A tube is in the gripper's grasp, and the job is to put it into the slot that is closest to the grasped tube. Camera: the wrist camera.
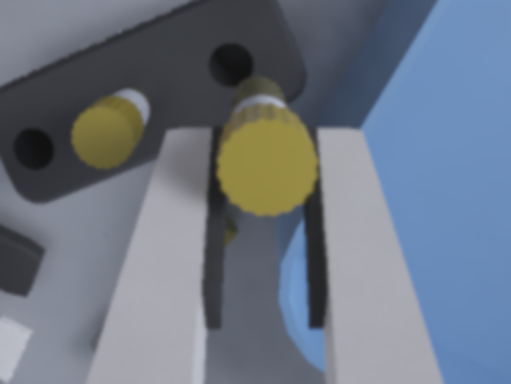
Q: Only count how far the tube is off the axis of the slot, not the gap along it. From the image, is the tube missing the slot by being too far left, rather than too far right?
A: No
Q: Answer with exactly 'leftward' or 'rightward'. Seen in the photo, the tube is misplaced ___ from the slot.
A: rightward
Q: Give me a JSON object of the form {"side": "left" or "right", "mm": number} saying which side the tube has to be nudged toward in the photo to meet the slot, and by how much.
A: {"side": "left", "mm": 6.8}
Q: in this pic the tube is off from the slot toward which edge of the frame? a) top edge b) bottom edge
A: b
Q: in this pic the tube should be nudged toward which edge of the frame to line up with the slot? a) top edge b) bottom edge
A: a
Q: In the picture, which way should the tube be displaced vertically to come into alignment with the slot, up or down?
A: Up
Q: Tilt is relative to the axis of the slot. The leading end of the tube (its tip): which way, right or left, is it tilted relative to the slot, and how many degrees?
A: Left, 2°
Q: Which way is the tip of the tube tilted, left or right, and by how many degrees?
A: Left, 2 degrees
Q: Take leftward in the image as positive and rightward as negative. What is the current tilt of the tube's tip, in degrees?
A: 2°
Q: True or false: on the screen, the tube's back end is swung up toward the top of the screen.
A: True
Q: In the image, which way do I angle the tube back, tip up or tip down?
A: Tip up
